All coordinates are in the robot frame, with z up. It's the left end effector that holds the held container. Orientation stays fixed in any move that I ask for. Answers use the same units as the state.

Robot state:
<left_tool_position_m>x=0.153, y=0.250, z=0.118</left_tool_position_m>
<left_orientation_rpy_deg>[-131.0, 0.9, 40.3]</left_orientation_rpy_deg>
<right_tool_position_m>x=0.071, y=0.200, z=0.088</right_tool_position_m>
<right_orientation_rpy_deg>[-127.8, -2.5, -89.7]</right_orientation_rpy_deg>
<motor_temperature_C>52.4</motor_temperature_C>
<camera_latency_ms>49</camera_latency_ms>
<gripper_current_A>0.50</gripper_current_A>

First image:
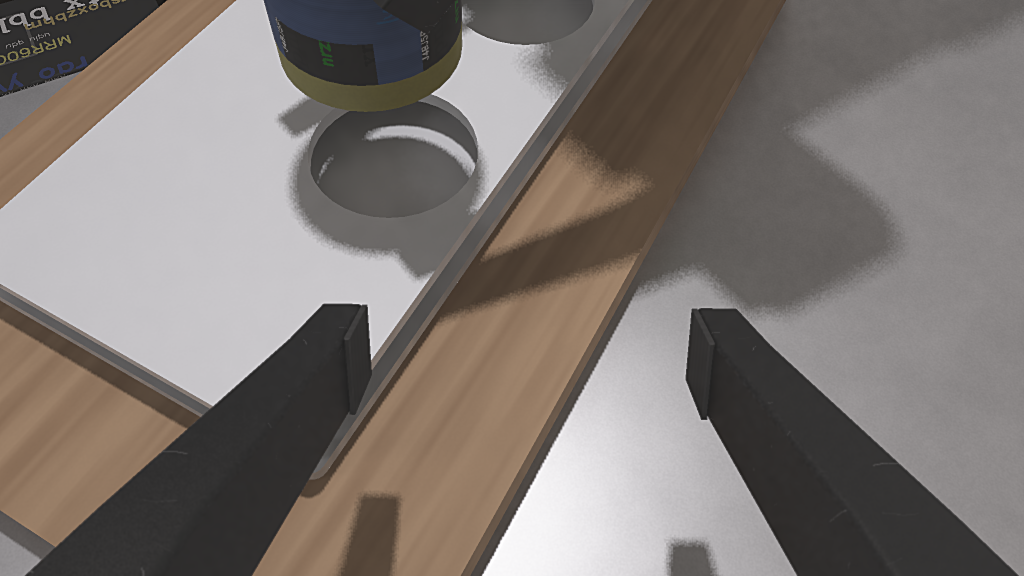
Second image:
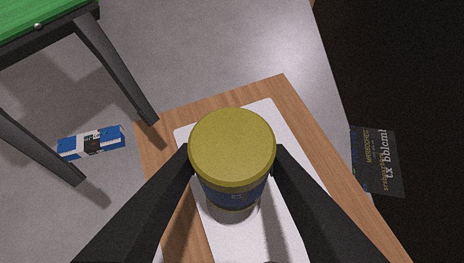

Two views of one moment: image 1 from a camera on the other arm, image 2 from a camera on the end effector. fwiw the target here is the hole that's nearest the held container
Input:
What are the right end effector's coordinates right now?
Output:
x=0.071, y=0.200, z=0.088
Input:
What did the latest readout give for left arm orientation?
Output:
[-131.0, 0.9, 40.3]
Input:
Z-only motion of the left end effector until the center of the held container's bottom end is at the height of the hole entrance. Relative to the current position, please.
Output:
x=0.000, y=0.000, z=-0.040
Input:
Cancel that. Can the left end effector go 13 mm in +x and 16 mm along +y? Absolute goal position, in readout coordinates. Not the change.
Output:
x=0.166, y=0.266, z=0.118
